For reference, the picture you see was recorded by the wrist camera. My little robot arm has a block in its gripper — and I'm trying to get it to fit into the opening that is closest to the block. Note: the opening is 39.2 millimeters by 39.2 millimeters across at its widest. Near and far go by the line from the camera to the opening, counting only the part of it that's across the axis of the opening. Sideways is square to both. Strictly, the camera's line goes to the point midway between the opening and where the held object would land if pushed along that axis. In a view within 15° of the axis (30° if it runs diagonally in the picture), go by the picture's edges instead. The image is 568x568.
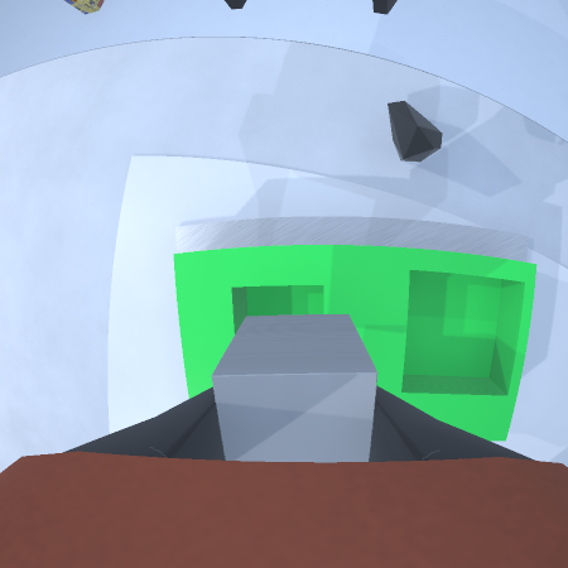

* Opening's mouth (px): (277, 330)
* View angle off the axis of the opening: 16 deg
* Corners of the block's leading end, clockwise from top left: (246, 316), (348, 314), (345, 404), (253, 405)
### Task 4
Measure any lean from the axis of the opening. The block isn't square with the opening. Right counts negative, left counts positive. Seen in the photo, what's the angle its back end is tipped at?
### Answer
-7°
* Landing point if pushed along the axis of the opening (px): (305, 342)
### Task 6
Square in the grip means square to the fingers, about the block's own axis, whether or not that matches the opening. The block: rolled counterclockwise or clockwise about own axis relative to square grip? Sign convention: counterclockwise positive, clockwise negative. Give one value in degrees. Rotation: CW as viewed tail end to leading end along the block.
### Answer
2
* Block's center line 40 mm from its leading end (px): (296, 421)
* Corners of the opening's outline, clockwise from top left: (231, 287), (323, 285), (323, 374), (237, 372)
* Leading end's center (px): (298, 362)
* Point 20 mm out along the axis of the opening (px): (269, 342)
